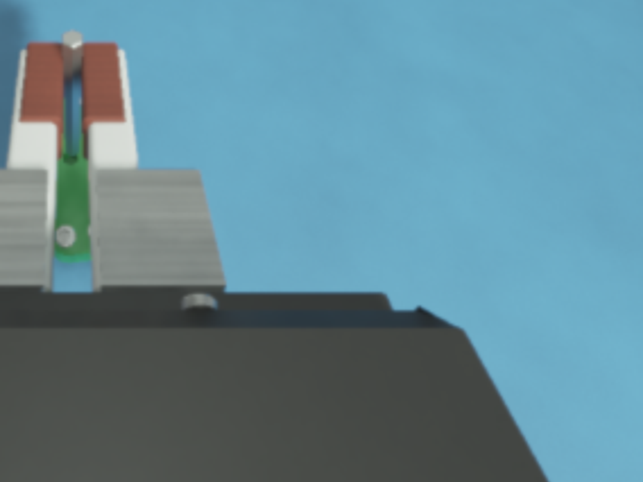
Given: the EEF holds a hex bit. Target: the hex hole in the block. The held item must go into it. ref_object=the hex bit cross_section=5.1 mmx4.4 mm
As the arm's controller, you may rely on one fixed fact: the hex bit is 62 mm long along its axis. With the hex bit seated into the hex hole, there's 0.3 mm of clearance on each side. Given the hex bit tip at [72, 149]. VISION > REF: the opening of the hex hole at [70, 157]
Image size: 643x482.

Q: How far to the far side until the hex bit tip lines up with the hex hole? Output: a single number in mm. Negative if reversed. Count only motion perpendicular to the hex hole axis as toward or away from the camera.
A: 3.5
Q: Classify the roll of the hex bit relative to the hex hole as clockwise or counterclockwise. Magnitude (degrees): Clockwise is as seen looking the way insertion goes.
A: Hard to tell from this view: somewhere between 22 degrees clockwise and 15 degrees counterclockwise. A closer look or another angle would help.
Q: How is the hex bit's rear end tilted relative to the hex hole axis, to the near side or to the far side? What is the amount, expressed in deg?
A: 0 degrees
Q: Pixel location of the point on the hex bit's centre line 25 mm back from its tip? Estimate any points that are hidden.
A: [72, 113]
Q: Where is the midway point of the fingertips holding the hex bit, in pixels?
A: [72, 62]
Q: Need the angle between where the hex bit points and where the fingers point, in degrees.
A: 74
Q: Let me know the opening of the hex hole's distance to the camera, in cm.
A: 18.6 cm
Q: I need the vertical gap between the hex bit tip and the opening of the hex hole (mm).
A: 15.7
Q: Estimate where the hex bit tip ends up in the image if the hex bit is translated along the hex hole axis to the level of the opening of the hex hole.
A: [72, 167]
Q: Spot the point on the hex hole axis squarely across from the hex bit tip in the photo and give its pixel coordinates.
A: [70, 138]
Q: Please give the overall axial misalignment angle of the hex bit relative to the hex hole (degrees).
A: 0
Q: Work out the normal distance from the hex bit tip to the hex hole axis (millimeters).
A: 3.6
